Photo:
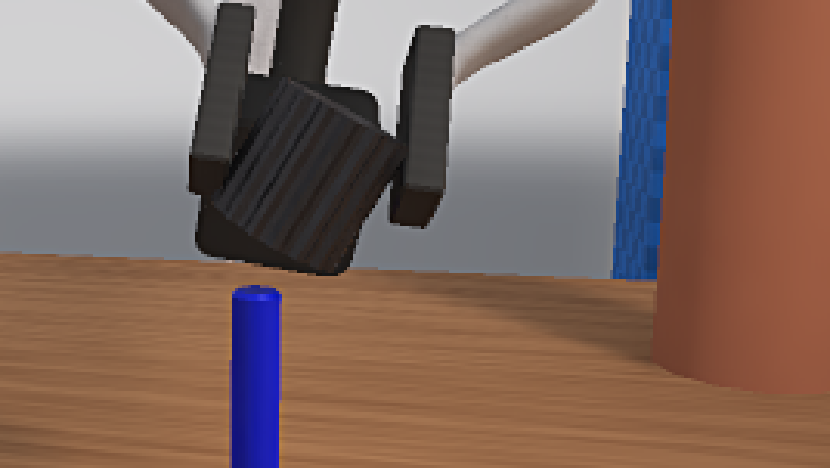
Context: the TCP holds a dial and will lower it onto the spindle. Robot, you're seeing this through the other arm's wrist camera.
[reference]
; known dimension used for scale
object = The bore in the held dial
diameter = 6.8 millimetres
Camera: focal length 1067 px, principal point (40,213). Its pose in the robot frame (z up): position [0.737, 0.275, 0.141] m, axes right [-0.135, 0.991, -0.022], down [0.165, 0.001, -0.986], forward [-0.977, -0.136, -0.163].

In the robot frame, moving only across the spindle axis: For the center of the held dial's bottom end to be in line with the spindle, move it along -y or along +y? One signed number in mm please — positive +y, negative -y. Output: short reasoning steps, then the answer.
Move right ≈ -1.9 mm, along [0.07, 1.00, 0.00]
Move farther from the camera ≈ -3.9 mm, along [-1.00, 0.07, 0.00]
y: -1.9 × 1.0 + -3.9 × 0.07 = -2.2 mm
So: -2.2
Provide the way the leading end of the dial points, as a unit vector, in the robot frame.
[-0.05, -0.50, -0.87]
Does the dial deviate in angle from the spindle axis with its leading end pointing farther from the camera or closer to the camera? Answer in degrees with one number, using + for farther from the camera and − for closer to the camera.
1
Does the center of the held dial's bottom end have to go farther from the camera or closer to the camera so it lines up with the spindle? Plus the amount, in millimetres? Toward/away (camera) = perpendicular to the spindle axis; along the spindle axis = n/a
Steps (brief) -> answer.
Leading end at (271,233), spindle at (256,290)
Gap along the axis ≈ 7.0 mm
Pushed straight on, it lands at (271,283)
Its miss has a component of 6.6 px farther from the camera
Scale that way ≈ 1.71 px/mm
Offset = 6.6 / 1.71 = 3.9 mm
So: Closer, 3.9 mm
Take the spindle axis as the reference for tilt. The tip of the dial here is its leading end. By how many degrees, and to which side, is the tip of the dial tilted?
30° to the left
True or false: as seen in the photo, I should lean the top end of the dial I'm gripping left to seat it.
True
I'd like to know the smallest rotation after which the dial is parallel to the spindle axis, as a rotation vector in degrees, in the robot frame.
[30, -3, 0]
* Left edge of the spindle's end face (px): (236,289)
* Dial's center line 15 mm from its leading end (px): (330,137)
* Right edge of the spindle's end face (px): (276,290)
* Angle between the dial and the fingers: 43°
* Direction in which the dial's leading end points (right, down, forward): [-0.46, 0.85, 0.26]
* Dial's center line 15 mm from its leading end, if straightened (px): (273,122)
